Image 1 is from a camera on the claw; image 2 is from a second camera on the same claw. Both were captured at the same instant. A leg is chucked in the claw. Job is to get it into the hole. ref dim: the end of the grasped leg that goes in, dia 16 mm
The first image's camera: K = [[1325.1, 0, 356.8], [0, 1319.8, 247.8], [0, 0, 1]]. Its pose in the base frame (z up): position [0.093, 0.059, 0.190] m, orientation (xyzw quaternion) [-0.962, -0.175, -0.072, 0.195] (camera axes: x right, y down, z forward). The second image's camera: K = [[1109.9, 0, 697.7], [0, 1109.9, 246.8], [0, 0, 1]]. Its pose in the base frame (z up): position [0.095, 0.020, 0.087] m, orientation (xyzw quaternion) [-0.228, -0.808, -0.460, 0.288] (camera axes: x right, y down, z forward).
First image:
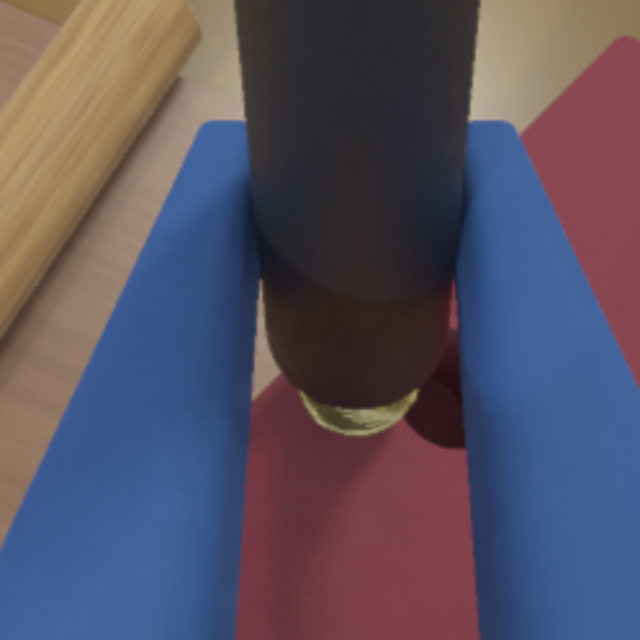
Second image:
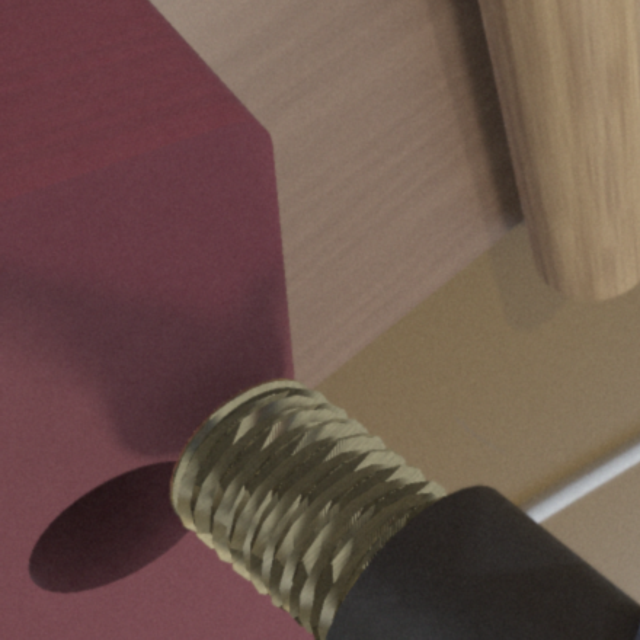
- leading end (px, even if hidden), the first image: (357, 377)
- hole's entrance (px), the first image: (454, 388)
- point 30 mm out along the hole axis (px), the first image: (527, 320)
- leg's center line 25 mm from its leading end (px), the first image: (357, 315)
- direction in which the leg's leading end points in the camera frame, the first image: [0.00, 0.37, 0.93]
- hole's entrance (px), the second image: (125, 527)
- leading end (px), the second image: (244, 449)
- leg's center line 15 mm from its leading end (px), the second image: (355, 540)
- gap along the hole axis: 4.9 mm
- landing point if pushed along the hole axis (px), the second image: (217, 413)
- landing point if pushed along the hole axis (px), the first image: (349, 387)
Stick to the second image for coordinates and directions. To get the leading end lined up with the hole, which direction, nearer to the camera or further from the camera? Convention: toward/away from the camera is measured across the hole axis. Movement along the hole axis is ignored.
further
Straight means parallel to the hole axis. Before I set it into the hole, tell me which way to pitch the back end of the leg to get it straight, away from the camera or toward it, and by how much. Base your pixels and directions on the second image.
Away from the camera by 5.8°
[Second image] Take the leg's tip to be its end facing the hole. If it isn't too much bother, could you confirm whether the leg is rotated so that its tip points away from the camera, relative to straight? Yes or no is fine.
Yes
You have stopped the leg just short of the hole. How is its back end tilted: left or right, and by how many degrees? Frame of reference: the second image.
Right, 10.4°
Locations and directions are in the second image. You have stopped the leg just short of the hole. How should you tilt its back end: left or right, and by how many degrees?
Left, 10.4°
